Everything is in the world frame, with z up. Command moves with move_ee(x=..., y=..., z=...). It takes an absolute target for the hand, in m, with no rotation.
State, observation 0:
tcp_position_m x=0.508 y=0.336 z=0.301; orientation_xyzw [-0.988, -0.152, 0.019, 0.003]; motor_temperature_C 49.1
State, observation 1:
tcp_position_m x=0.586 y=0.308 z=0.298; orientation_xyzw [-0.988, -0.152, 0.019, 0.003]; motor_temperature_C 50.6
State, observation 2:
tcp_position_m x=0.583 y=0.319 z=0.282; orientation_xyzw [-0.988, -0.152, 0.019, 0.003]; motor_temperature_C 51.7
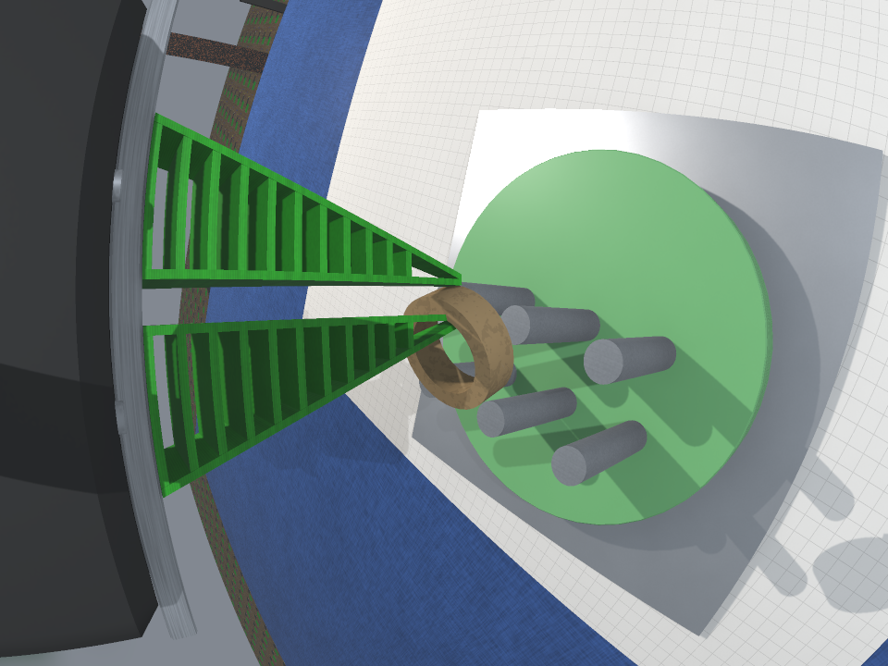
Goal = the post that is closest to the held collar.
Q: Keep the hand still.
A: move_ee(x=0.583, y=0.319, z=0.282)
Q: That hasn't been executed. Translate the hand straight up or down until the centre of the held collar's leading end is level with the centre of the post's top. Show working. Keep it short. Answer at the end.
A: Now at x=0.583 y=0.319 z=0.282
Move by x=0.000 y=0.000 z=-0.037
x: 0.583 + 0.000 = 0.583
y: 0.319 + 0.000 = 0.319
z: 0.282 - 0.037 = 0.245
Answer: move_ee(x=0.583, y=0.319, z=0.245)
